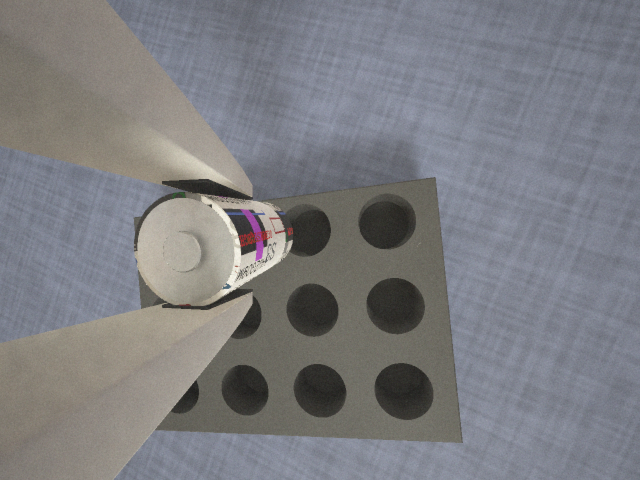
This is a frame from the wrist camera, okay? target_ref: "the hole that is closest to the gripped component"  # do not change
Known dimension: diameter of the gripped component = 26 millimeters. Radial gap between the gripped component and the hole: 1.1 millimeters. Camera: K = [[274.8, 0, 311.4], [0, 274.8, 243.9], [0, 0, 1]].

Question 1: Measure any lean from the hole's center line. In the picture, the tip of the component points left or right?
left
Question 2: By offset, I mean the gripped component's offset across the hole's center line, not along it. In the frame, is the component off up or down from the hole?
down
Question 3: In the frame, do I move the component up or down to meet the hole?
up
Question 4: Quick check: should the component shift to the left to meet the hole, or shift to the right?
It should shift to the right.
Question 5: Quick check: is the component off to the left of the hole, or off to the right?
It's off to the left.
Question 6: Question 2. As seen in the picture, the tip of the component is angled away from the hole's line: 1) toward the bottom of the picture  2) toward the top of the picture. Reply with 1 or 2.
2
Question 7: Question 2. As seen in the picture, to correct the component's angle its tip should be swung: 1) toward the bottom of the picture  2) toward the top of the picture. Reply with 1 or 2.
1
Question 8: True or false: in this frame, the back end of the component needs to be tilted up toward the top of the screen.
True
